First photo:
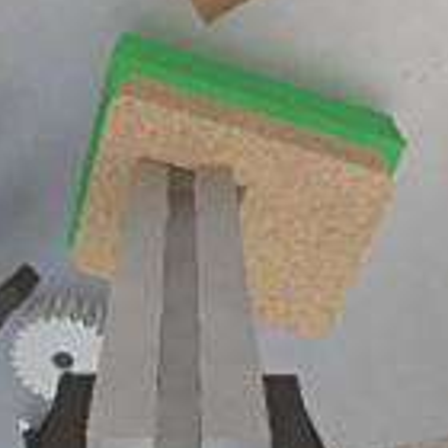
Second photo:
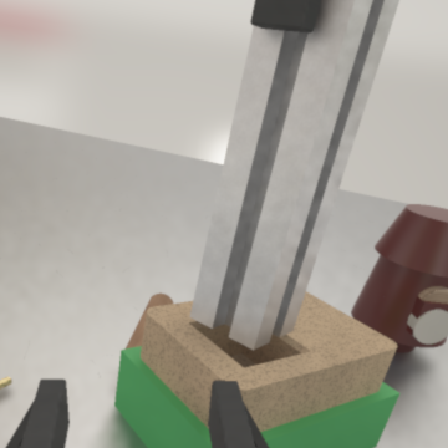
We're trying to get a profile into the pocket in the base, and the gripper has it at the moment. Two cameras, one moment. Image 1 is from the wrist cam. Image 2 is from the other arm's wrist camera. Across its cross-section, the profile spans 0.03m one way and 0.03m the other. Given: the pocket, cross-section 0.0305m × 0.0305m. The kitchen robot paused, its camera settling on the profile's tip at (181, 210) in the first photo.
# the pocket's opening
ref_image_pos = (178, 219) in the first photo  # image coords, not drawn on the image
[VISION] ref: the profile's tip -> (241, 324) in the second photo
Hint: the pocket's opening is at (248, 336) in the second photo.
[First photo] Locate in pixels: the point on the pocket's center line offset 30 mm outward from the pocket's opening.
(171, 265)

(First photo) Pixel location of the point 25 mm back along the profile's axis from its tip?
(180, 247)

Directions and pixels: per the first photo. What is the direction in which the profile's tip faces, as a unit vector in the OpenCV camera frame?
[-0.01, -0.50, 0.87]

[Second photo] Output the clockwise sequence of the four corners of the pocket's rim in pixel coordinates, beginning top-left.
(195, 324), (252, 314), (304, 349), (244, 364)

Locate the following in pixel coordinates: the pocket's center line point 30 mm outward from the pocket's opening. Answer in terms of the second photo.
(267, 266)

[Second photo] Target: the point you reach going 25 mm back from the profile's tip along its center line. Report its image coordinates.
(257, 265)

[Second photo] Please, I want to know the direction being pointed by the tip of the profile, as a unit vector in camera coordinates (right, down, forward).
[-0.16, 0.89, 0.43]

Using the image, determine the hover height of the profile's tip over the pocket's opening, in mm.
3.1

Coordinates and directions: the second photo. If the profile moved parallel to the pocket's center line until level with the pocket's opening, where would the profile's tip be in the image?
(240, 330)

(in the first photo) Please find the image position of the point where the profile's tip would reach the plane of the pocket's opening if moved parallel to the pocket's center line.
(181, 206)

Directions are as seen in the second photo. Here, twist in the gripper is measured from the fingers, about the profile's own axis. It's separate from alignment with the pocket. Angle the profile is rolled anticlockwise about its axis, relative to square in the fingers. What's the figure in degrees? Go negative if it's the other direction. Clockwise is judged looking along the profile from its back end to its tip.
0

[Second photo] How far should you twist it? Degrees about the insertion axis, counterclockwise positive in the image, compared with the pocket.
-16

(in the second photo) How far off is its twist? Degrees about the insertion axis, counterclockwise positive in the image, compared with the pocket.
+16

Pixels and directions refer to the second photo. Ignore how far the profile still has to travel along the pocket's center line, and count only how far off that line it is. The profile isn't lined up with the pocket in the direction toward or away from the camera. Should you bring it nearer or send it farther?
Nearer

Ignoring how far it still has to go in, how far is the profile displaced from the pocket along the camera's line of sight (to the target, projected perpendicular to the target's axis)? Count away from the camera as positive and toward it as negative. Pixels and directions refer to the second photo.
+3.2 mm

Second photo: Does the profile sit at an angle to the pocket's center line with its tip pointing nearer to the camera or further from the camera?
Nearer

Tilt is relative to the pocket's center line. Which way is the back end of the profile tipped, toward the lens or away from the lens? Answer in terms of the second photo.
Away from the lens

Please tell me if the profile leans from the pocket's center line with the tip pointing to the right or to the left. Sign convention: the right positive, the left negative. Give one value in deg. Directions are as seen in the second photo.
-1

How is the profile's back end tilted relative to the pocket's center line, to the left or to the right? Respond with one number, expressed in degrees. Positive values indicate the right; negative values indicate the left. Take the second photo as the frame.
1

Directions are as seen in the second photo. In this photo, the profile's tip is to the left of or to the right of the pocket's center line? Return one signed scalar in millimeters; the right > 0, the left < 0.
-3.8
